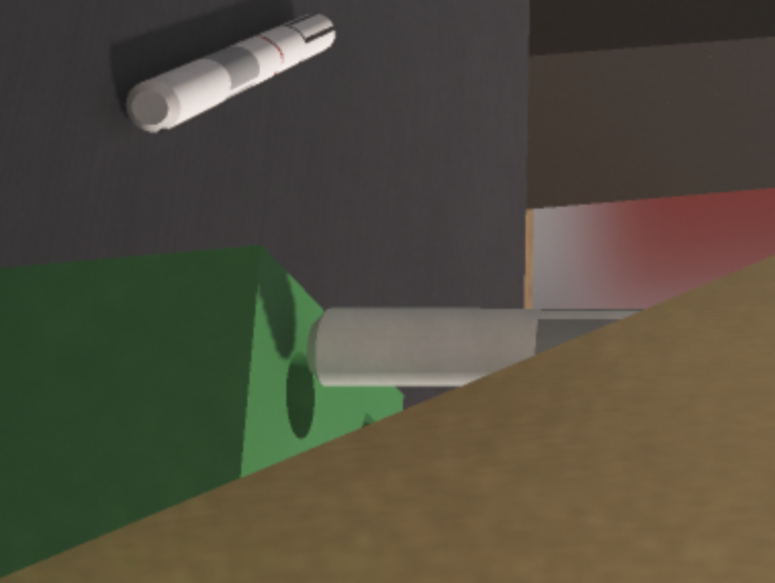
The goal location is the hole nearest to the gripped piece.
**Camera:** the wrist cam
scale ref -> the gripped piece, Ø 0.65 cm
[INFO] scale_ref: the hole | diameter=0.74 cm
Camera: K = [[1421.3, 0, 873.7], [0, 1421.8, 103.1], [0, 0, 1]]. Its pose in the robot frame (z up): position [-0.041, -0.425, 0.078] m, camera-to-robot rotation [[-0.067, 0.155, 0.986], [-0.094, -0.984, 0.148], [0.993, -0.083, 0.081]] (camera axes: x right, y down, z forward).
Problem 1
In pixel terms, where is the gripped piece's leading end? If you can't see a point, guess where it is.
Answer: (315, 346)
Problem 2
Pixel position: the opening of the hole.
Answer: (300, 395)
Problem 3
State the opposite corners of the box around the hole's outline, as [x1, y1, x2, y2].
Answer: [286, 351, 314, 438]
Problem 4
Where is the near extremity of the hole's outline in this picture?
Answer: (286, 397)
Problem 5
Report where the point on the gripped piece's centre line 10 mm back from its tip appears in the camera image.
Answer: (435, 346)
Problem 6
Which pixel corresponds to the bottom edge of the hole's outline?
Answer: (302, 439)
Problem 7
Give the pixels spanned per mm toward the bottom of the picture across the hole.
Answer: 11.9
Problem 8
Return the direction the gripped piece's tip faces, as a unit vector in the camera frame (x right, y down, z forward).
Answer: [-1.00, -0.01, -0.06]
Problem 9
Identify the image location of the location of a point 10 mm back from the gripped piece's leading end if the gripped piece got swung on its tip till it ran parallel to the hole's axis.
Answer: (435, 335)
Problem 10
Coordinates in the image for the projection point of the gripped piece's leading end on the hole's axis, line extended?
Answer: (323, 392)
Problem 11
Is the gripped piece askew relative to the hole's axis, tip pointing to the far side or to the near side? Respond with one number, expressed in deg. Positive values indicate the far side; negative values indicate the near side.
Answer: 0.4
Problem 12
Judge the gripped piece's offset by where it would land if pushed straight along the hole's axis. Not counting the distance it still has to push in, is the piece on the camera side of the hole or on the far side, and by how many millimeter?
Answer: On the camera side, 1.8 mm.
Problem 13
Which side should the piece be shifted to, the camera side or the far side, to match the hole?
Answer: The far side, 1.8 mm.
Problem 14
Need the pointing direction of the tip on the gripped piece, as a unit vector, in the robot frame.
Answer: [0.01, 0.09, -1.00]
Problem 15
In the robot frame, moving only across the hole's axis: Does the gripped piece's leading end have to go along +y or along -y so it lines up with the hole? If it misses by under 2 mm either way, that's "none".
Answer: -y
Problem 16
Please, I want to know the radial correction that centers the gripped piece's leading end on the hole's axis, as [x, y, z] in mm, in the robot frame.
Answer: [1.8, -3.9, 0.0]
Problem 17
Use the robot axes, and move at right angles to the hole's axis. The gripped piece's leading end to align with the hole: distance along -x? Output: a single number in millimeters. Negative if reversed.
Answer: -1.8
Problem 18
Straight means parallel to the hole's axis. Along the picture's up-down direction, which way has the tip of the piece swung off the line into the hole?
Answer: Upward
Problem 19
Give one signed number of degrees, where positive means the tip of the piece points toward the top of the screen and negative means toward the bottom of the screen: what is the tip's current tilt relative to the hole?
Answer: 5.4
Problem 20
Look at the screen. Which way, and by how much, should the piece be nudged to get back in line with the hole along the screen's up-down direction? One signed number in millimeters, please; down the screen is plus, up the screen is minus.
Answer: +3.9 mm
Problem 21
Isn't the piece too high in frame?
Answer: Yes
